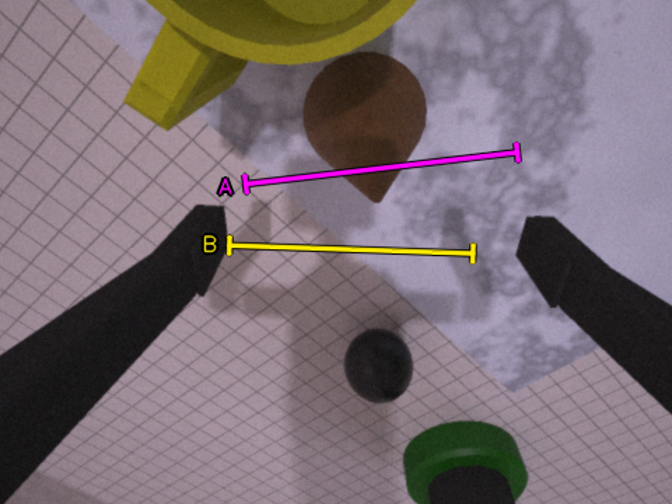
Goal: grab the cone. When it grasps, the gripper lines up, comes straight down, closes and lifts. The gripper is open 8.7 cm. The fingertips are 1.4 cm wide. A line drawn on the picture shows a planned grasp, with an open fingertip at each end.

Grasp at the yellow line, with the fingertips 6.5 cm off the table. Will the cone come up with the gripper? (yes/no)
no
